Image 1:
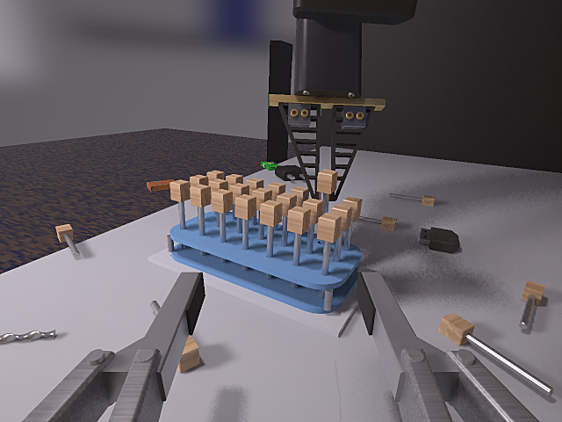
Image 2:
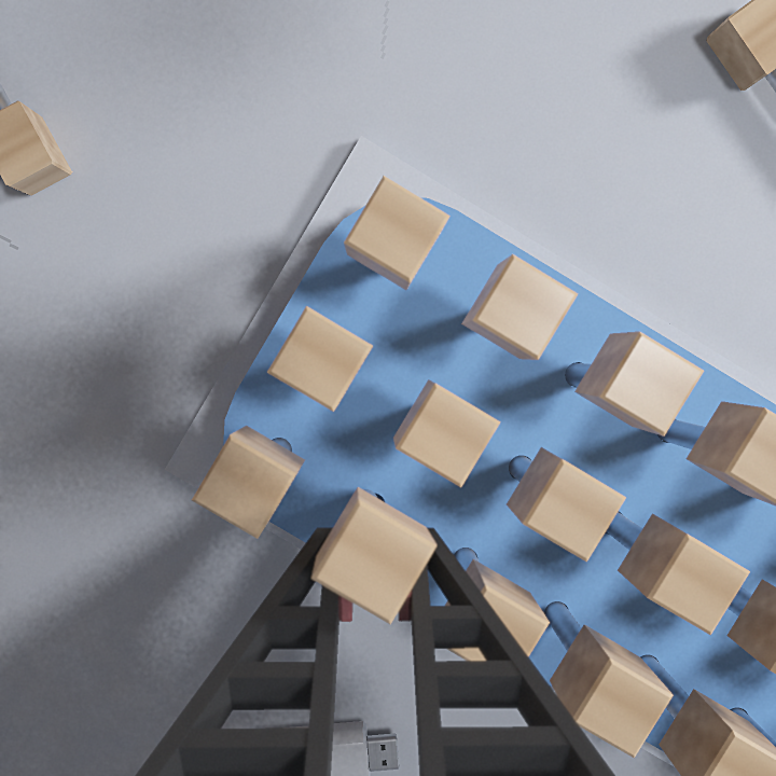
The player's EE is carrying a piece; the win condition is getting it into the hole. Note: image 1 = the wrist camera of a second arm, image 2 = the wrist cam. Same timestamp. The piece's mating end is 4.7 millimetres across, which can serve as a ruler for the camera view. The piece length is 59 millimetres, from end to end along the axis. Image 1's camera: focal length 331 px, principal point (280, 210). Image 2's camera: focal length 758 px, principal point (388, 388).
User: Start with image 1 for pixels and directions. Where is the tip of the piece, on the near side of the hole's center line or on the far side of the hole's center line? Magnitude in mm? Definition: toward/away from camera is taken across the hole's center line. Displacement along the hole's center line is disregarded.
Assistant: 0.8 mm to the near side
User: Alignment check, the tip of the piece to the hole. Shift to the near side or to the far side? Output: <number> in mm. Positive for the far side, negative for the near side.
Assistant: 0.8
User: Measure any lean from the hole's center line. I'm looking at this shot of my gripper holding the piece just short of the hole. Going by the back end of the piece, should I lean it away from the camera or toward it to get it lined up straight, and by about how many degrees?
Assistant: Away from the camera, 4°
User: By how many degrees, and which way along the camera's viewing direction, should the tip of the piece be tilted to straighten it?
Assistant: 4° toward the camera
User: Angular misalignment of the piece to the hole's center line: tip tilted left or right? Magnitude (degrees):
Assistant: 1° right
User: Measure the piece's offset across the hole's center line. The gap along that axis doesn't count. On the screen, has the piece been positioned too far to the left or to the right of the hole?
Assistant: It has been positioned too far to the right.
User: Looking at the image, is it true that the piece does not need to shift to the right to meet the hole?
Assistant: Yes
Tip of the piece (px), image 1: (322, 242)
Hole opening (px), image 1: (320, 242)
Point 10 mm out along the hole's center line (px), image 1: (321, 231)
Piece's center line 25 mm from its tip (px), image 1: (324, 214)
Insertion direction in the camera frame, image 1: [-0.04, 0.94, 0.34]
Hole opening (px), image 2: (372, 505)
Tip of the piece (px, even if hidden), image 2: (365, 500)
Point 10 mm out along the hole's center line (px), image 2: (372, 516)
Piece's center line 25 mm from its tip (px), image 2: (368, 519)
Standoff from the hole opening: 0.3 mm
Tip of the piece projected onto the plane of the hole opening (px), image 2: (365, 500)
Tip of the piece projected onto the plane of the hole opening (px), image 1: (322, 243)
